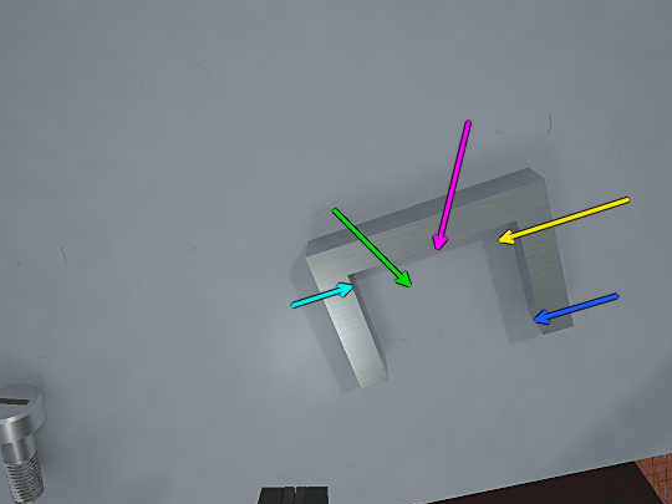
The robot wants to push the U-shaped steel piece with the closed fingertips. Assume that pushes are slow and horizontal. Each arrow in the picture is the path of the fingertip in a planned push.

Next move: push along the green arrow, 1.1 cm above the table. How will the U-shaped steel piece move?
It slides, and turns counterclockwise by about 25° (seen from above).
